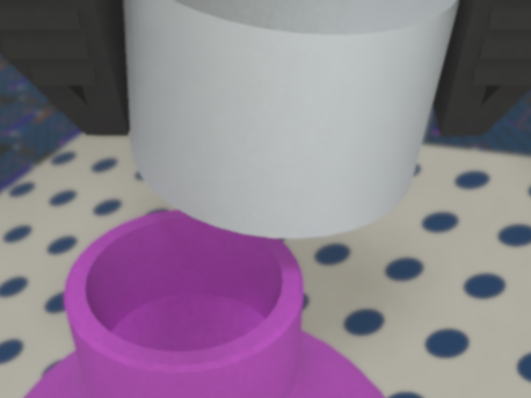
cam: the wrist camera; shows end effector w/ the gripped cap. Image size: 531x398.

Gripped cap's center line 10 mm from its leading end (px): [282, 67]
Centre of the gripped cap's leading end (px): [274, 149]
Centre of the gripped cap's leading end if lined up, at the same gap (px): [178, 213]
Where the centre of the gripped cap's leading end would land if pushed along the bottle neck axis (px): [273, 215]
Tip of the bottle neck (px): [184, 279]
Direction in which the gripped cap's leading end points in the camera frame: [-0.10, 0.67, 0.74]
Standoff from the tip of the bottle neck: 9.3 mm

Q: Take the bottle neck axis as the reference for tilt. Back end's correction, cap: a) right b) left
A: b

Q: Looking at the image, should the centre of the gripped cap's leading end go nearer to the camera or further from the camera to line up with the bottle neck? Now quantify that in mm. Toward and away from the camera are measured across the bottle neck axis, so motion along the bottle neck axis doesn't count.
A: 11.4 mm nearer

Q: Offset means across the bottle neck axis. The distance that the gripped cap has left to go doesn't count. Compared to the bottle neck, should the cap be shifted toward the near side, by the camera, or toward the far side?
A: Toward the near side, 11.4 mm.
